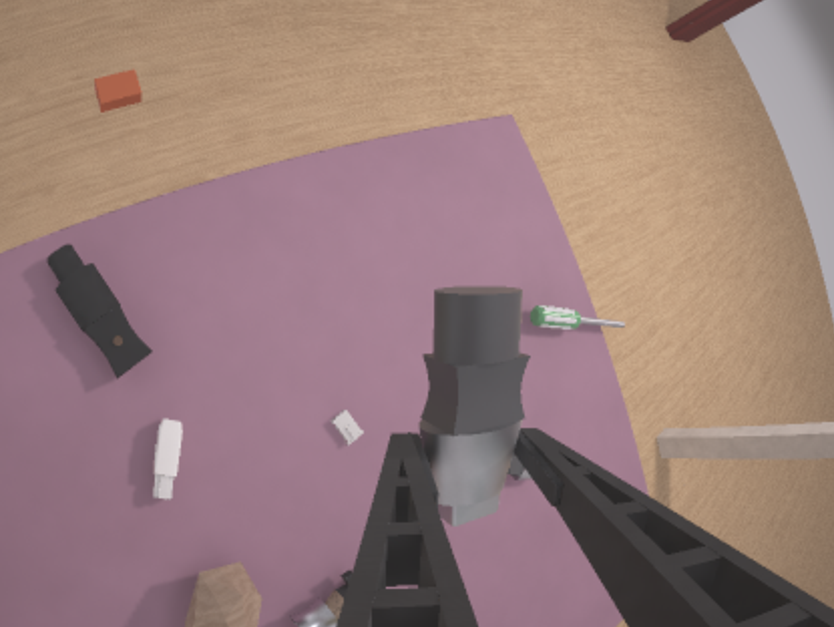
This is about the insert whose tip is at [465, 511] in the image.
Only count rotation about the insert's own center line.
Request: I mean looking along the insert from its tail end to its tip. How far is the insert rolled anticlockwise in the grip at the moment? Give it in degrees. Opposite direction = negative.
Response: 24.7
